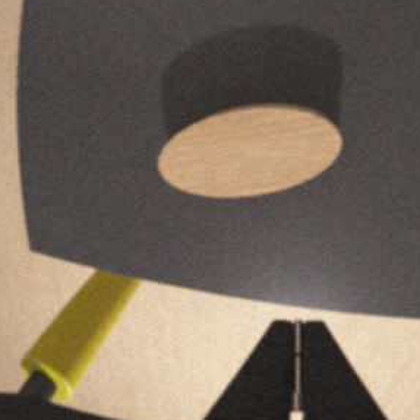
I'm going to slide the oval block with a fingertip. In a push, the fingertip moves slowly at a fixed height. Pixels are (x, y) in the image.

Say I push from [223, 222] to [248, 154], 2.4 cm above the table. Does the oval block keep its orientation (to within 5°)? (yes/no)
yes
